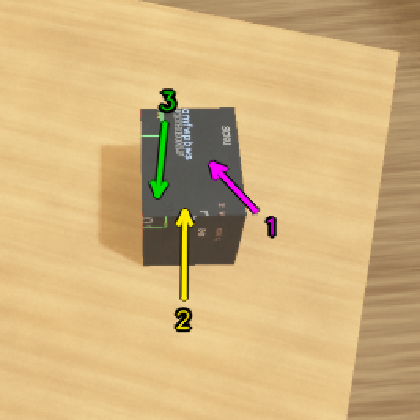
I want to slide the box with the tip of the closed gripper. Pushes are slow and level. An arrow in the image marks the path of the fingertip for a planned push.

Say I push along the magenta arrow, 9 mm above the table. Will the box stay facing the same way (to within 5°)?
No
